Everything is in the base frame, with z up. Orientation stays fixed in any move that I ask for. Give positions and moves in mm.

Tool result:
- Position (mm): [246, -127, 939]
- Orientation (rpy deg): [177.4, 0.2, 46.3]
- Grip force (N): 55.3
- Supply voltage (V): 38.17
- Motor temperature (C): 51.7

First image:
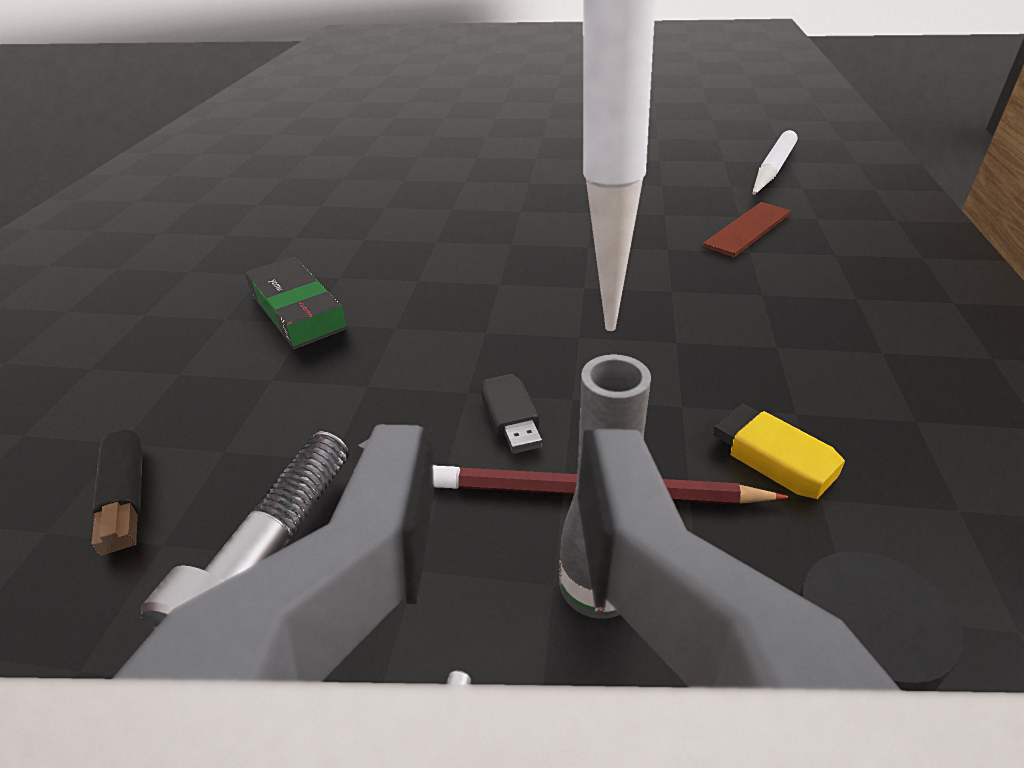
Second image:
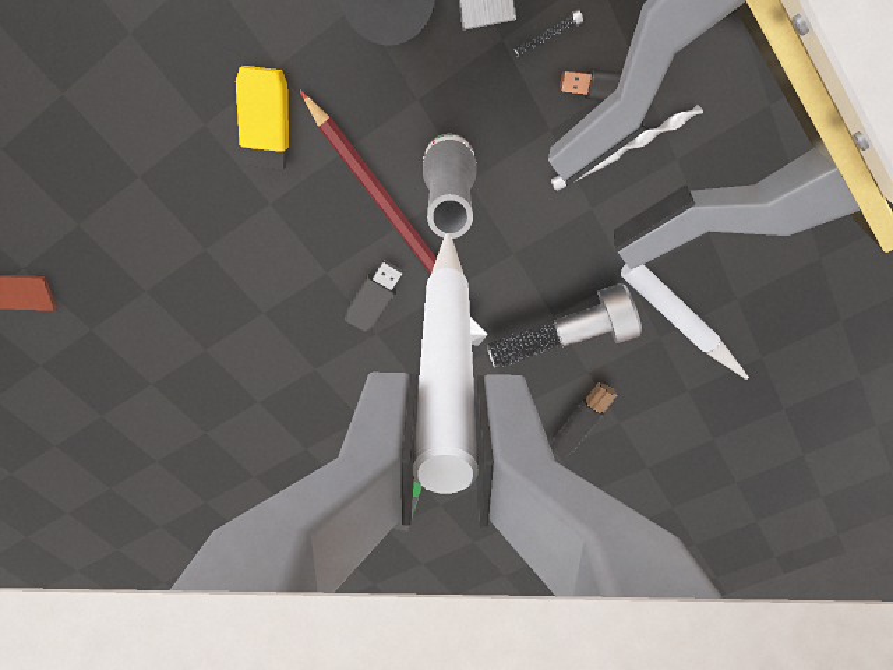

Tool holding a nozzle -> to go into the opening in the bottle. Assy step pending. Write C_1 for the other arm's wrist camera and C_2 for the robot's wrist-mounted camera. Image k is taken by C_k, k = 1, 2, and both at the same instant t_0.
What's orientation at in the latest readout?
[177.4, 0.2, 46.3]
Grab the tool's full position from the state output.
[246, -127, 939]
